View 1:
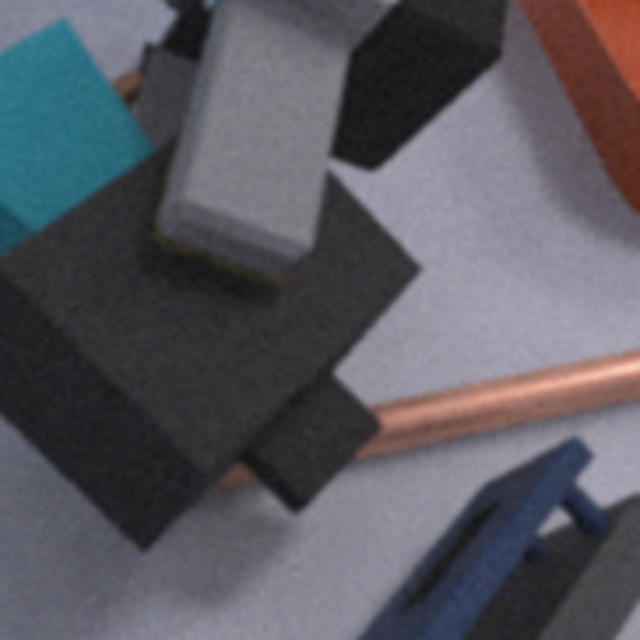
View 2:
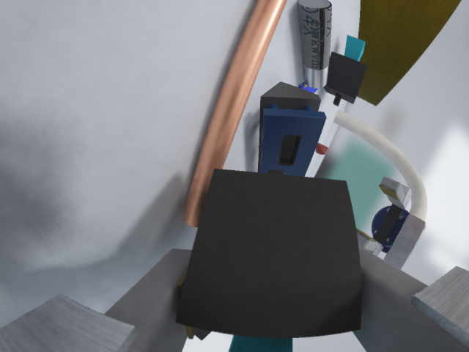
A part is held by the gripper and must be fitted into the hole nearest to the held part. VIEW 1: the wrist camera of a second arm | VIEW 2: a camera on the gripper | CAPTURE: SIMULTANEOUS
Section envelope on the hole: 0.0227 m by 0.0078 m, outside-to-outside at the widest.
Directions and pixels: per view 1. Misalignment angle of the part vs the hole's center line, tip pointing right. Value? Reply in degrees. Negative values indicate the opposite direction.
2
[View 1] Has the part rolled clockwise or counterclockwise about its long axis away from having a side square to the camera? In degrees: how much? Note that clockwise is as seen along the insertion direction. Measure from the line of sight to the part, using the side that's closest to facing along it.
28 degrees counterclockwise
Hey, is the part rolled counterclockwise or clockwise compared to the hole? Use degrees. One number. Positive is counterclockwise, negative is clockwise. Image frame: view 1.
-1
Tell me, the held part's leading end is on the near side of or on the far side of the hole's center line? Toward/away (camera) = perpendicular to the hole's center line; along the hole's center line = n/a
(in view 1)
Far side
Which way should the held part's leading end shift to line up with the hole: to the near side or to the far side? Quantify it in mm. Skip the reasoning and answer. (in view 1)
9.5 mm to the near side
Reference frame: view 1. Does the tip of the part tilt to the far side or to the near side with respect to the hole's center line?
Near side
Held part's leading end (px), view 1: (341,470)
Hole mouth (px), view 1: (450,555)
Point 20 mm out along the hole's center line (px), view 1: (366,464)
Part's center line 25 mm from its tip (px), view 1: (238,366)
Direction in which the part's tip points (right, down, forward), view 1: [0.71, 0.70, -0.09]
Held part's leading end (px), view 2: (273,183)
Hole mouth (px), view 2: (288,151)
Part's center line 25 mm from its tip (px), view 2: (270,235)
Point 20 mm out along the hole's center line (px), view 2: (293,183)
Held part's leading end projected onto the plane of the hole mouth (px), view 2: (270,149)
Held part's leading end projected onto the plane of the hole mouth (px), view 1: (425,562)
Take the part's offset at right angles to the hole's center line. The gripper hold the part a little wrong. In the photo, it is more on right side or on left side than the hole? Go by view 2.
Left side
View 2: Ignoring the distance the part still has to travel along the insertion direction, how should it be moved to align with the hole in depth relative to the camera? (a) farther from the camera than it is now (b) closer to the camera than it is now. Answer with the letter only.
a
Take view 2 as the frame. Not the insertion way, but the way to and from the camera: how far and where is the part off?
3.6 mm too close to the camera
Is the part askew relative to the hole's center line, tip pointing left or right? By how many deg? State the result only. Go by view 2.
4 degrees right
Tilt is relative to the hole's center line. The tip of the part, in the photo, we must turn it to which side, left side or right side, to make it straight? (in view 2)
left
